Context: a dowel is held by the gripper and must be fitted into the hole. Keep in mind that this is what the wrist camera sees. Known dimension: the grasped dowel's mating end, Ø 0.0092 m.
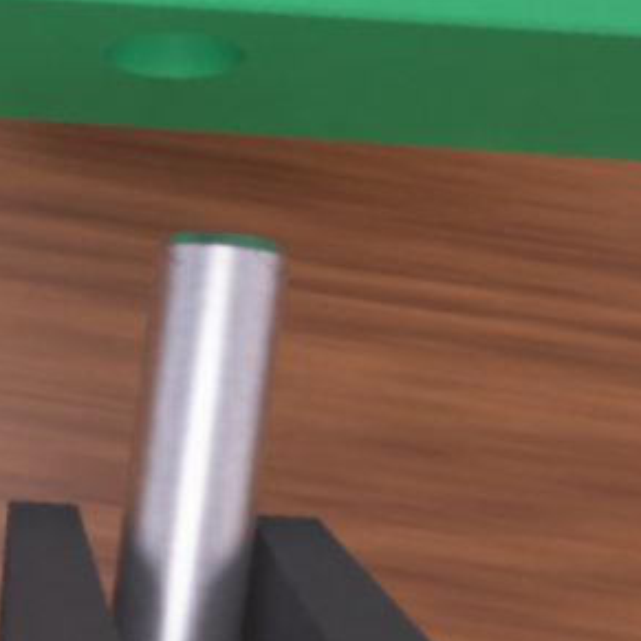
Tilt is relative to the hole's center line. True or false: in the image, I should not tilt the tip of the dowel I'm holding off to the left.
False

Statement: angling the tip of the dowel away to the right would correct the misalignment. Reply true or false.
false

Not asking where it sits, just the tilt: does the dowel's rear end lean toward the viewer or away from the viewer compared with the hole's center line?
Away

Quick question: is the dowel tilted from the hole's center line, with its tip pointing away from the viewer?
No

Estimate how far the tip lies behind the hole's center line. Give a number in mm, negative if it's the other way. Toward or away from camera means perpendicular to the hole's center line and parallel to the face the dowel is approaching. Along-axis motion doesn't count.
5

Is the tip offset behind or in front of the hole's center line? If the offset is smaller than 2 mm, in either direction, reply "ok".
Behind
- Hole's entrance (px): (174, 56)
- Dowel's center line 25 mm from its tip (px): (178, 595)
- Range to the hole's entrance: 11.3 cm
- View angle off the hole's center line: 72 deg
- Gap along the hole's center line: 11 mm
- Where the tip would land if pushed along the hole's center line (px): (237, 78)
